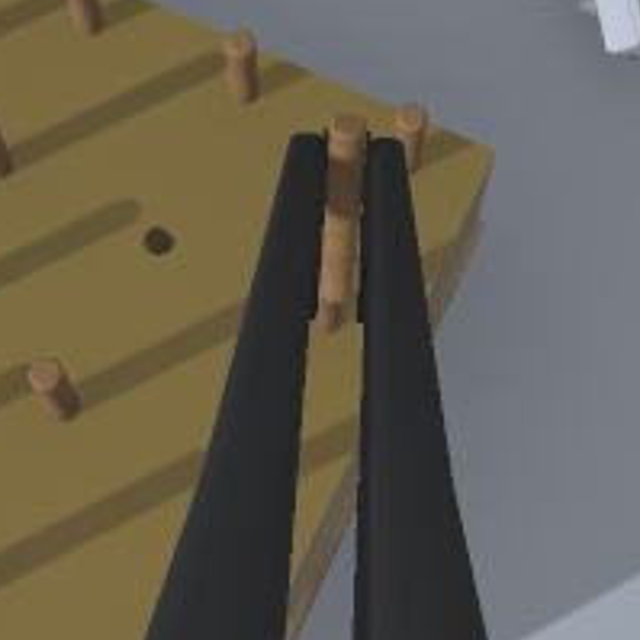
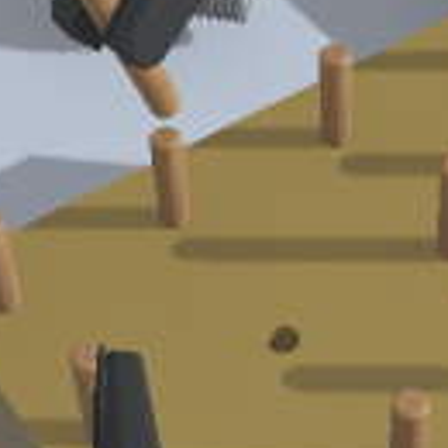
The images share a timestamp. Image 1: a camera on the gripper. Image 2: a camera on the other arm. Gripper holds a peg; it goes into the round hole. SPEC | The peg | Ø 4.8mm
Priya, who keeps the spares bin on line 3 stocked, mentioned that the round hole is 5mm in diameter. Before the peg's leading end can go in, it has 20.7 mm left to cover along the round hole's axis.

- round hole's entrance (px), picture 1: x=159, y=240
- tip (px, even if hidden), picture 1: x=336, y=291
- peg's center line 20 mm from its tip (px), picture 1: x=343, y=196
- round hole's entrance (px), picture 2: x=282, y=339
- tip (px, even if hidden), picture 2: x=167, y=106
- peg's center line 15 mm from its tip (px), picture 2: x=134, y=53
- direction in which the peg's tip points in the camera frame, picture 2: [0.38, 0.41, 0.83]
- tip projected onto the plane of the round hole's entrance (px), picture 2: x=179, y=203
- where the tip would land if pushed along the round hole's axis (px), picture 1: x=334, y=335

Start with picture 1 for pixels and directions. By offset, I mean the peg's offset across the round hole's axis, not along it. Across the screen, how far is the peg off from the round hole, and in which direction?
25.8 mm to the right

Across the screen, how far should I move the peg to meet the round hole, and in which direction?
25.8 mm to the left

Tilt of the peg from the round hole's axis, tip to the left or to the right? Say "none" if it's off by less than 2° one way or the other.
left

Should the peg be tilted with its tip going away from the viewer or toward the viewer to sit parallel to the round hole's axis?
away

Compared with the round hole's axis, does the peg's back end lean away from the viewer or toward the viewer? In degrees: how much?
20° away

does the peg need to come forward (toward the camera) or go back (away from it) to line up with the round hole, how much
back, 19.3 mm

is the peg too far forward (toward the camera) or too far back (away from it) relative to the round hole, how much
too far forward, 19.3 mm

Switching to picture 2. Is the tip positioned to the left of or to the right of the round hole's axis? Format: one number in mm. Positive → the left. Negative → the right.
13.3

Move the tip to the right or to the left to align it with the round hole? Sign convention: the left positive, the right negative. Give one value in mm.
-13.3
